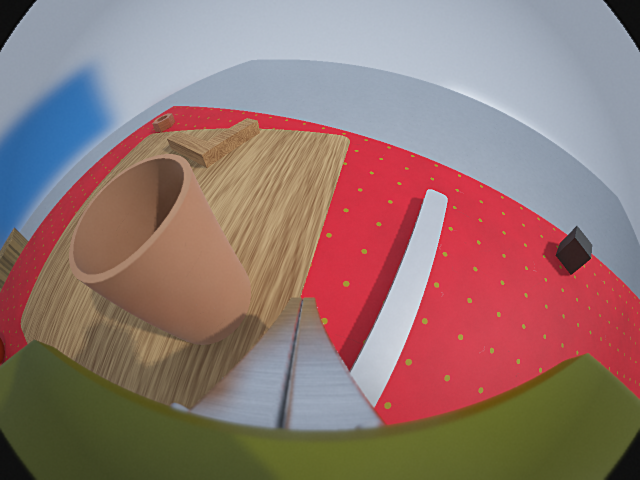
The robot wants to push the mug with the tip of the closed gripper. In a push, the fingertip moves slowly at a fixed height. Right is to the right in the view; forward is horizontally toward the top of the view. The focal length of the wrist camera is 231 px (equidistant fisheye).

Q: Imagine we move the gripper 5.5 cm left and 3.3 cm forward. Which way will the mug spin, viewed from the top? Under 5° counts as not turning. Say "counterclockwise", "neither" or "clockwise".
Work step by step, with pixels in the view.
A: The push goes from [303, 307] to [217, 252].
In the view, it goes mostly left.
The center of mass is at [169, 264]. Projected to the push's height, it's at [174, 269].
The push's line passes above the center of mass.
Pushing left, above the center of mass, turns it counterclockwise.
Answer: counterclockwise
